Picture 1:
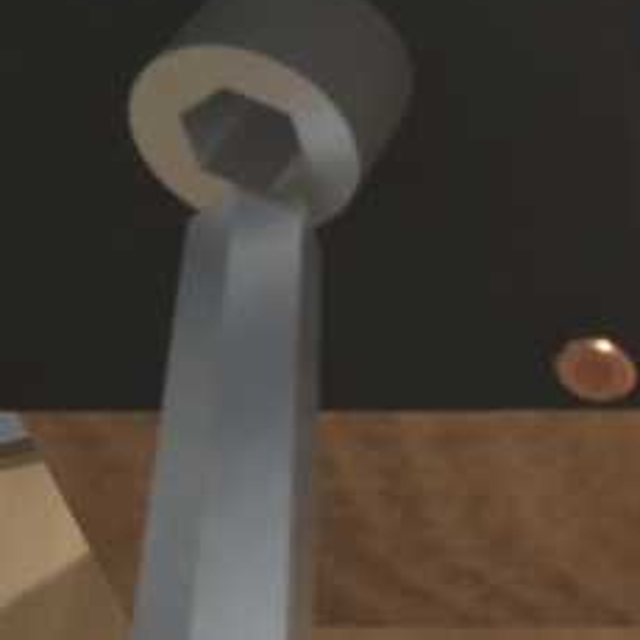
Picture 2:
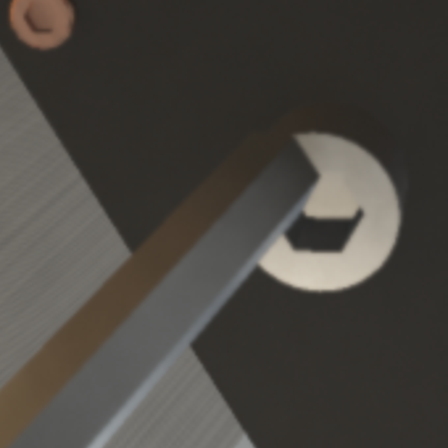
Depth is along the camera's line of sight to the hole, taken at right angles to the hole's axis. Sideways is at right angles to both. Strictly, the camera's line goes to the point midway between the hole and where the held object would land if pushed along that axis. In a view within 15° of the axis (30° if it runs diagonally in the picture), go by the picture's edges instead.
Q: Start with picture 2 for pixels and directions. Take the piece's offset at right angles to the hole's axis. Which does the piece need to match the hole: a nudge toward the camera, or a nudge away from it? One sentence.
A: It needs a nudge away from the camera.
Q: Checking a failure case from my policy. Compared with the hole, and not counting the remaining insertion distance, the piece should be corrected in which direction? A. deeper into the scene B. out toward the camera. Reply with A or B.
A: A
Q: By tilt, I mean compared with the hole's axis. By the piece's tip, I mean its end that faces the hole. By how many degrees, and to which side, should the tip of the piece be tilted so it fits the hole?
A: 11° to the left
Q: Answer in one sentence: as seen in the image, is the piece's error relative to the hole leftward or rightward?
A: Its error is leftward.
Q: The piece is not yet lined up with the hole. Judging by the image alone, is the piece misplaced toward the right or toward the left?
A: Toward the left
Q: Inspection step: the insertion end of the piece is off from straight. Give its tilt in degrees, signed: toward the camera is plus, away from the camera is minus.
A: 18°
